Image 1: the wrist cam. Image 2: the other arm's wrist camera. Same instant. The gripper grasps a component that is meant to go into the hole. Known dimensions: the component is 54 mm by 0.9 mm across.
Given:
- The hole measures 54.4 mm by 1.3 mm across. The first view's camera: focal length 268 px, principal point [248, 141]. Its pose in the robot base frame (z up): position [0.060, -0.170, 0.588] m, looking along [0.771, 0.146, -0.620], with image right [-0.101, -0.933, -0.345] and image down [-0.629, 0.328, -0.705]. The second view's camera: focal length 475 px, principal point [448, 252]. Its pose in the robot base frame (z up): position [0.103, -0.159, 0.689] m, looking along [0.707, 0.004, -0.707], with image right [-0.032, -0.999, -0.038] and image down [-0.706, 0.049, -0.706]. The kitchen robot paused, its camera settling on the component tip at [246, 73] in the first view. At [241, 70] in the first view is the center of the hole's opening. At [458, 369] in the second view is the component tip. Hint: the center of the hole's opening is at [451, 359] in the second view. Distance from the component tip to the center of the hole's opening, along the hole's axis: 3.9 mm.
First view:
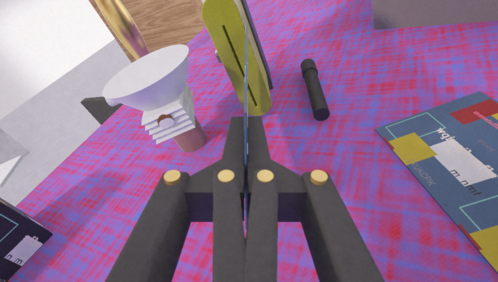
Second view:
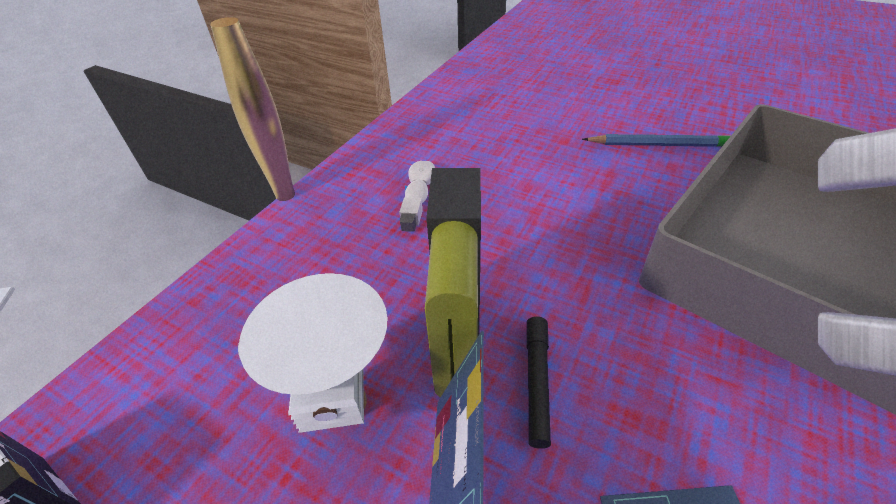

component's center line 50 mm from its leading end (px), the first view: [246, 121]
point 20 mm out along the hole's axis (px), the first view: [242, 87]
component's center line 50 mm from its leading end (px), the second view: [452, 500]
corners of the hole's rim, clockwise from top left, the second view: [447, 321], [451, 321], [455, 391], [452, 391]
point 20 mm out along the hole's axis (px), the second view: [450, 405]
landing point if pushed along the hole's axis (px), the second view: [458, 361]
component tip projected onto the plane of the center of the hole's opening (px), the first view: [246, 70]
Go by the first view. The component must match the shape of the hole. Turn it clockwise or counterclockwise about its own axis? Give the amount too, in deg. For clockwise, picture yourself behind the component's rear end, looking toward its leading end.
counterclockwise, 20.2°
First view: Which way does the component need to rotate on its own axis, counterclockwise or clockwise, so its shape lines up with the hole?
counterclockwise
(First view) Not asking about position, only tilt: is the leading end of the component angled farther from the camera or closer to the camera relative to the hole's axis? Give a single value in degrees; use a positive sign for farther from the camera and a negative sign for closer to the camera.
+2.5
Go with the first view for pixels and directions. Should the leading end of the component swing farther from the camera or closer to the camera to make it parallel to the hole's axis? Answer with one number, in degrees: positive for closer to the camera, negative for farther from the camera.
+2.5
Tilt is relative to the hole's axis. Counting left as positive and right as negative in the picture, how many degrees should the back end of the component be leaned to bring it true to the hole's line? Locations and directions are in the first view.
-1.8°
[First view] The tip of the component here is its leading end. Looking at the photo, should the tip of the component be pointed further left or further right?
It should be pointed further left.
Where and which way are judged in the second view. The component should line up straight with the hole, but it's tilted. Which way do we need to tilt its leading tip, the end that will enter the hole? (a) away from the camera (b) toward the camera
b
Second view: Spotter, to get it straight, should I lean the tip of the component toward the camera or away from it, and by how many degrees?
Toward the camera, 2.9°
